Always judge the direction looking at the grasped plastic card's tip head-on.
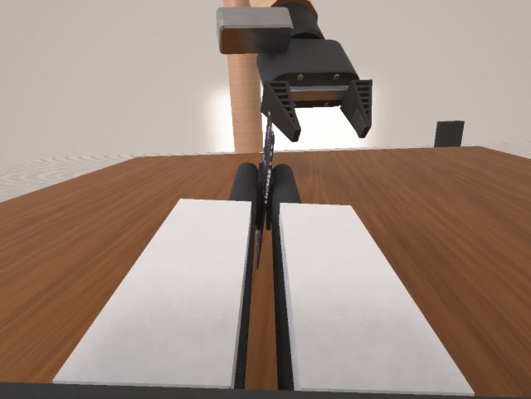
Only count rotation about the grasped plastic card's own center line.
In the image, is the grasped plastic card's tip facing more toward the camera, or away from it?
away
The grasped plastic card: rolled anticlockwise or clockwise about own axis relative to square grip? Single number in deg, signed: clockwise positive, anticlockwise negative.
-4
